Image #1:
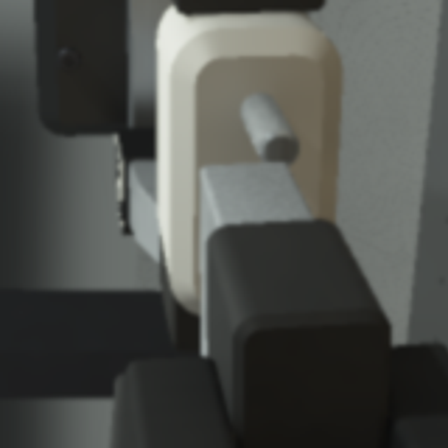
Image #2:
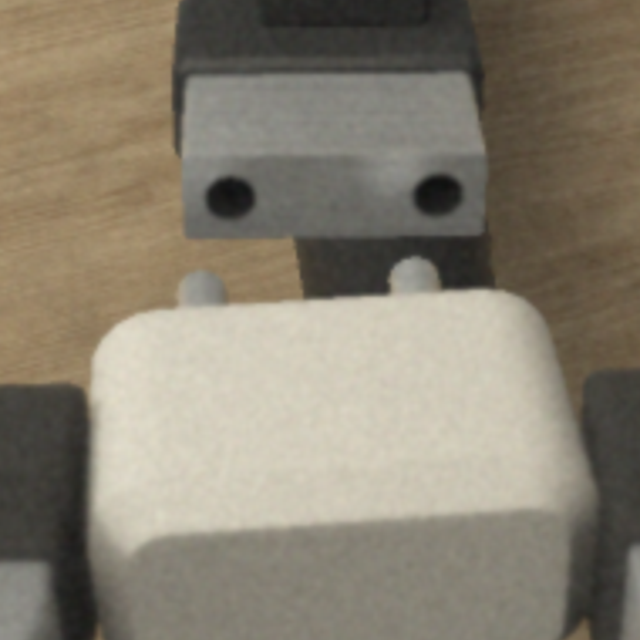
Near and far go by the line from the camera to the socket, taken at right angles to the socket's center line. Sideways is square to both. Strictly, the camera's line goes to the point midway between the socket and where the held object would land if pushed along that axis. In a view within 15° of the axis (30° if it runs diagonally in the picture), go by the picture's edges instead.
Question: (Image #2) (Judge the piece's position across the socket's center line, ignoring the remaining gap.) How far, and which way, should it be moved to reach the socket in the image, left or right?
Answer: 2.9 mm right
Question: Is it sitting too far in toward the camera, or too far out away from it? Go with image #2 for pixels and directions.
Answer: Too far out away from it
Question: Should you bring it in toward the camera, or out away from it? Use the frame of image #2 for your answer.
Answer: In toward the camera
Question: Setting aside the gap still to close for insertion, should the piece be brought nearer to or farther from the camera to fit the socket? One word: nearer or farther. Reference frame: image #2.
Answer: nearer
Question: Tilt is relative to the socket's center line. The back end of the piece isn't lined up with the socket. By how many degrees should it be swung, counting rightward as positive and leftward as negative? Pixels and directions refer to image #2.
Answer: -3°
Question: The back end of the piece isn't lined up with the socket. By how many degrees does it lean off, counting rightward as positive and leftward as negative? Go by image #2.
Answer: +3°
